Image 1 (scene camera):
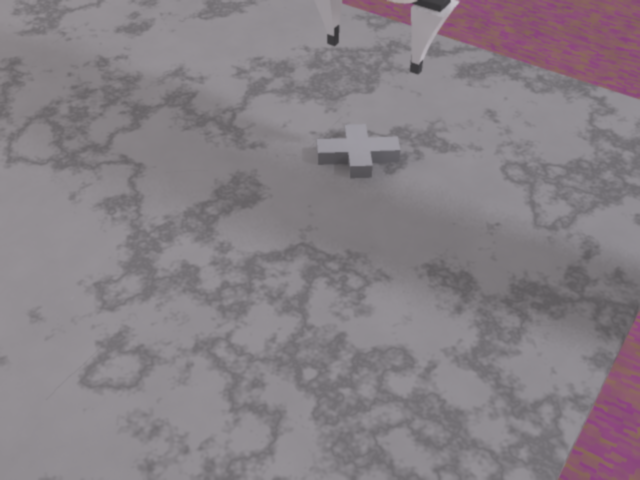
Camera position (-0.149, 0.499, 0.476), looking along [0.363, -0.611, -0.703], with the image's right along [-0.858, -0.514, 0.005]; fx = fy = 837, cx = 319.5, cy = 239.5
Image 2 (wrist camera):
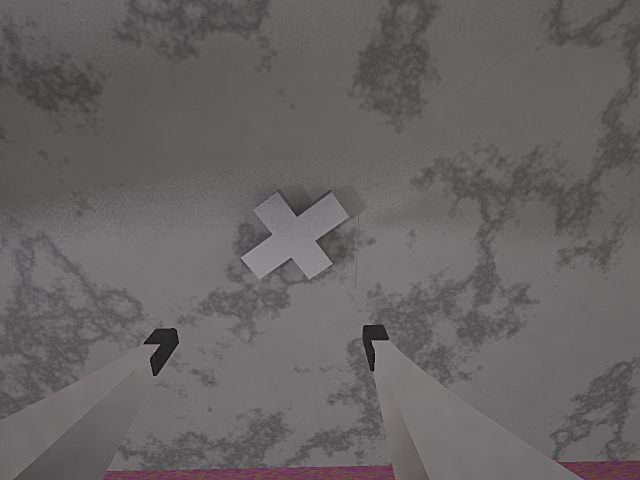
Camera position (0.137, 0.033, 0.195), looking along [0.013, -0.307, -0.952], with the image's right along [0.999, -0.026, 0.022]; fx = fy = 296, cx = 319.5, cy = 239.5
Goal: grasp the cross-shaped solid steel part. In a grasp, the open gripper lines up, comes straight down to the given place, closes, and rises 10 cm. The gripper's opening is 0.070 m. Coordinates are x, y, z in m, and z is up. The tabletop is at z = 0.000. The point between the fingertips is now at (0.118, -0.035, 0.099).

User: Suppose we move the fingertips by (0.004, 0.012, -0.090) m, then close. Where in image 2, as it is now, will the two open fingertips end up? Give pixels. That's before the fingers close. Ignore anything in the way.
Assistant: (241, 235) and (347, 234)

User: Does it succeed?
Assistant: Yes

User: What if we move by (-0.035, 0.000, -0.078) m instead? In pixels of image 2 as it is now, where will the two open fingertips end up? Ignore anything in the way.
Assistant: (176, 261) and (288, 260)

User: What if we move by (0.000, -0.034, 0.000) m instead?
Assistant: (192, 404) and (360, 400)

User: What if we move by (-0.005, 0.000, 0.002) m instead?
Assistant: (164, 338) and (350, 335)

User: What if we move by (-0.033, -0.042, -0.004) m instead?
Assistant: (121, 415) and (283, 411)

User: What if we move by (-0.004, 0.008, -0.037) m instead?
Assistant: (199, 275) and (342, 273)

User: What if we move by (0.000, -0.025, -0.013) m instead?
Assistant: (201, 364) and (356, 361)

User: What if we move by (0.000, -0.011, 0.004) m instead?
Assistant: (178, 366) and (363, 363)

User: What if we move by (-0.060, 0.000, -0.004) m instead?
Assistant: (28, 335) and (209, 332)
